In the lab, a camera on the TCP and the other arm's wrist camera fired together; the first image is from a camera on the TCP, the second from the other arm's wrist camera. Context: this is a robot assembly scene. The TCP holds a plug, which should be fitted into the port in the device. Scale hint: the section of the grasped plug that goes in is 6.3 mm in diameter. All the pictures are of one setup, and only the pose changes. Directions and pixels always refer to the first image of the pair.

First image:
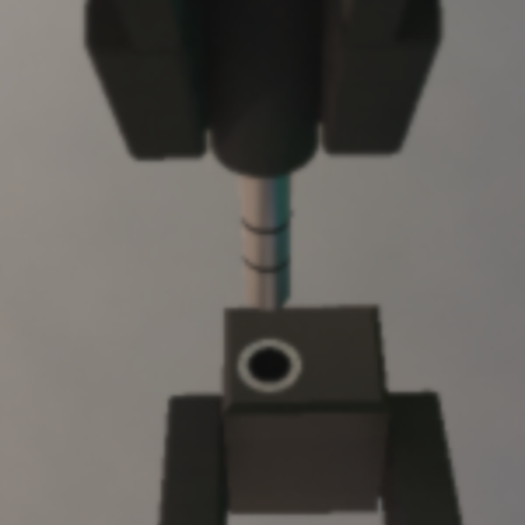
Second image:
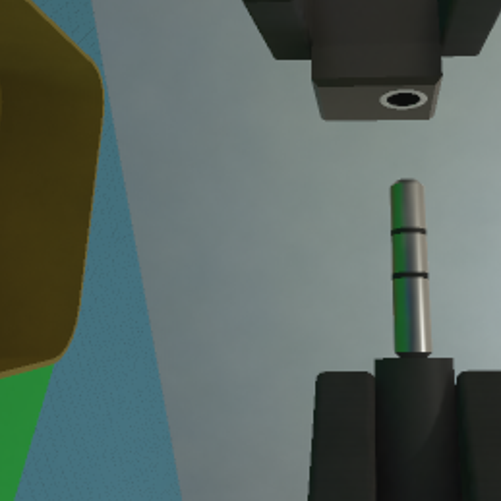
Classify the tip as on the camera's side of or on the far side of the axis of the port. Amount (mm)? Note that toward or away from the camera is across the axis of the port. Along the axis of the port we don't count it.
0 mm
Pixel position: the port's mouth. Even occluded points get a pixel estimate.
(269, 365)
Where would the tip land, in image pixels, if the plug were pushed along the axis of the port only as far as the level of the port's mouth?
(269, 365)

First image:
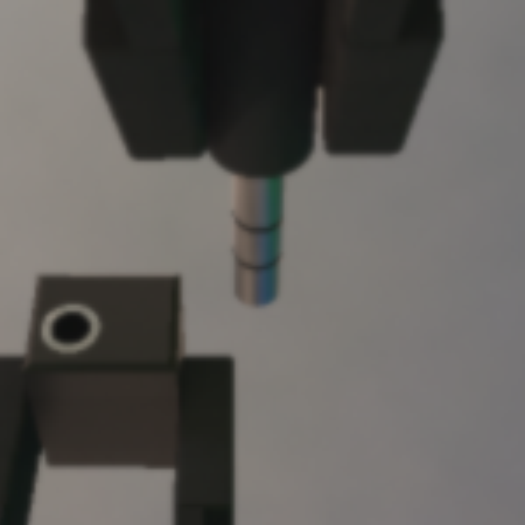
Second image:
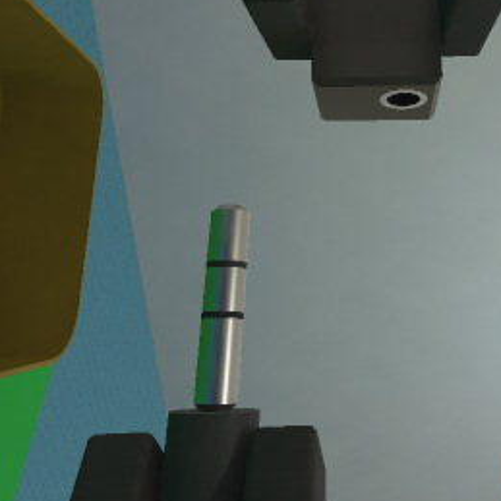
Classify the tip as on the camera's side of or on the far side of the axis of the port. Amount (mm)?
camera's side, 14 mm
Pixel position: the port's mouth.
(70, 328)
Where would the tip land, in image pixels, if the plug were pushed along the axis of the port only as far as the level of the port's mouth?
(254, 385)

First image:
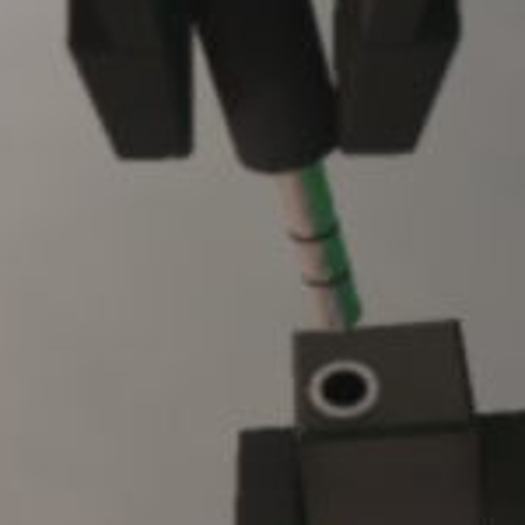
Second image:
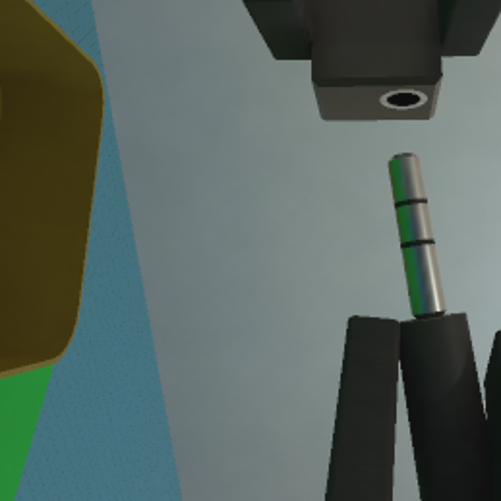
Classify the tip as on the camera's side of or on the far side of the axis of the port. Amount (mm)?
far side, 4 mm
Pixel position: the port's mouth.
(343, 388)
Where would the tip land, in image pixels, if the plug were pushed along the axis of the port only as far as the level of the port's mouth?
(345, 367)

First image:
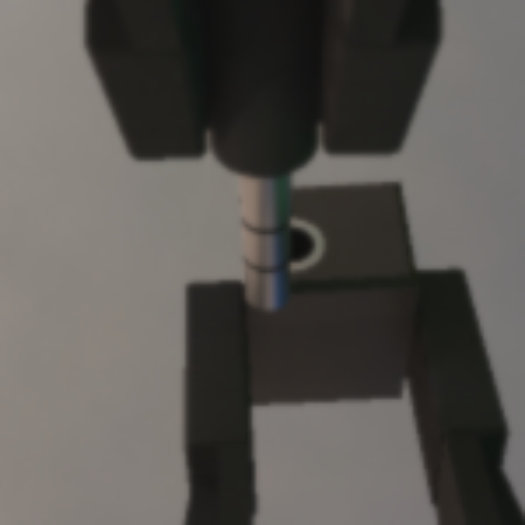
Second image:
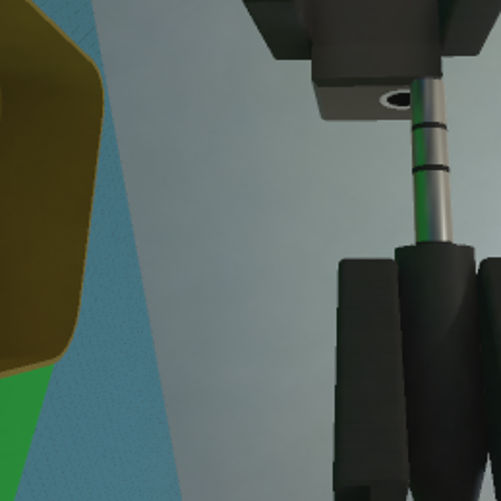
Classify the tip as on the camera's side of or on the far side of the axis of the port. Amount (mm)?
camera's side, 9 mm
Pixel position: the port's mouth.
(291, 244)
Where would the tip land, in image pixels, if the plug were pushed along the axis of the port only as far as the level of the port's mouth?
(268, 297)
